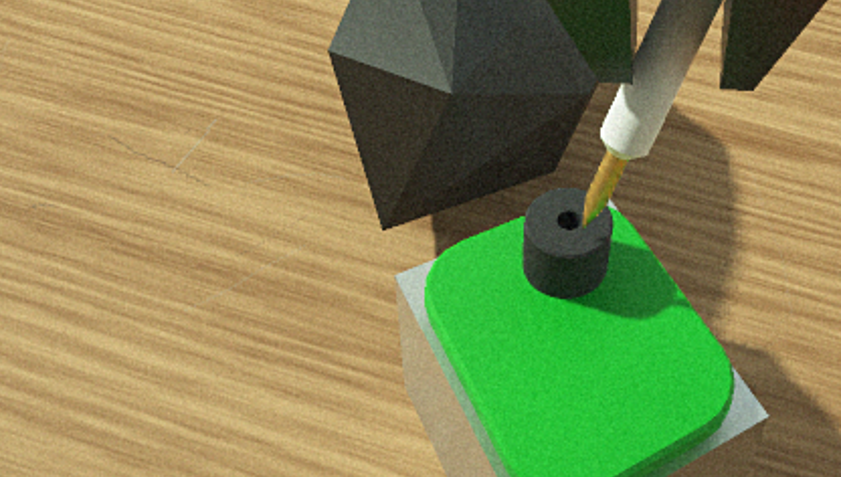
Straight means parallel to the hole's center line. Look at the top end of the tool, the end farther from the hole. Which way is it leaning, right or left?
Right
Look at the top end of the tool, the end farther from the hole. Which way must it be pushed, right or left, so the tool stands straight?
Left
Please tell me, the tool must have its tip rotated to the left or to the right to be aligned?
To the right.
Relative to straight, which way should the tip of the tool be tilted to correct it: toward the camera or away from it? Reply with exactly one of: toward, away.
away
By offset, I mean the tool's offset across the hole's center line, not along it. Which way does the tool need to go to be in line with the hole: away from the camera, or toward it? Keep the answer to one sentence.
It needs to go away from the camera.
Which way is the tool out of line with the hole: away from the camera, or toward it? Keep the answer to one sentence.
It is out of line toward the camera.
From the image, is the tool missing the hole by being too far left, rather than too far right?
No
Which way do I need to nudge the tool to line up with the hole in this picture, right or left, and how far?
Left, 2 mm
